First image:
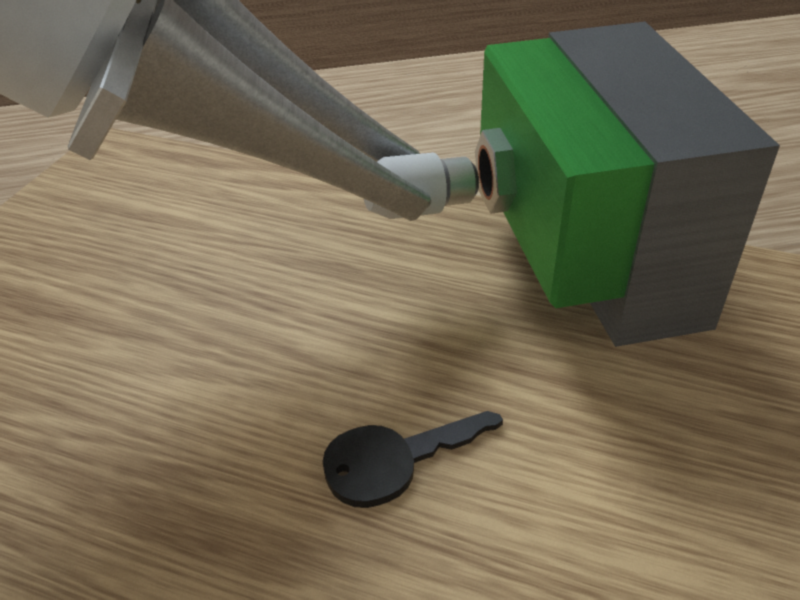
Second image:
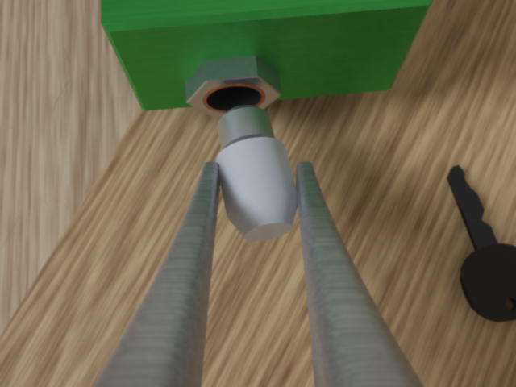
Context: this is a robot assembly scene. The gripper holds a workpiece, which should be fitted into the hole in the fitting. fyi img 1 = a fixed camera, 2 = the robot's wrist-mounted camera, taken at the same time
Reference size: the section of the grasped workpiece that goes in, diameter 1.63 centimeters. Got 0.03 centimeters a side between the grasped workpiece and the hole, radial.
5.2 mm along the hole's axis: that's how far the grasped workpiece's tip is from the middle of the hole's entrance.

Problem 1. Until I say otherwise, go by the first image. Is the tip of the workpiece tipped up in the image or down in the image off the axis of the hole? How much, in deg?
down, 2 degrees

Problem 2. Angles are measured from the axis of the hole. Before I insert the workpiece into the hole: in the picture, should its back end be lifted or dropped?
Dropped

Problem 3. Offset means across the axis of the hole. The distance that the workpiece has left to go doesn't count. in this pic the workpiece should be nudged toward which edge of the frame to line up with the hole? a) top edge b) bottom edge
a

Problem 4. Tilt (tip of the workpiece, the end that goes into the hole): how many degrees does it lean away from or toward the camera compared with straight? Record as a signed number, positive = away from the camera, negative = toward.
9°

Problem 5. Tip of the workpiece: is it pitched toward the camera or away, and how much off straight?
Away, 9°

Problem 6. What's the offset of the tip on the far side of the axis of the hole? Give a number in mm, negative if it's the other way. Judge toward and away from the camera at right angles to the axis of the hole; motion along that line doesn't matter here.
-1.1
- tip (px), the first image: [472, 179]
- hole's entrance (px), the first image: [485, 172]
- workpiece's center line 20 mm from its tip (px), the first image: [418, 185]
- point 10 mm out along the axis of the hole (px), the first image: [458, 176]
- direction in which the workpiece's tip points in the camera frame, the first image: [0.95, -0.14, 0.29]
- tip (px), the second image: [241, 115]
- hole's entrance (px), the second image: [234, 99]
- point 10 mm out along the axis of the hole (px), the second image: [236, 129]
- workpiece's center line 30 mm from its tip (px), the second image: [262, 204]
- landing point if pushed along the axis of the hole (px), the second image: [240, 99]
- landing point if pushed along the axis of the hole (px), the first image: [487, 177]

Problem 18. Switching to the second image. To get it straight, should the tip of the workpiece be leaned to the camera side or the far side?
Lean it 6° to the camera side.
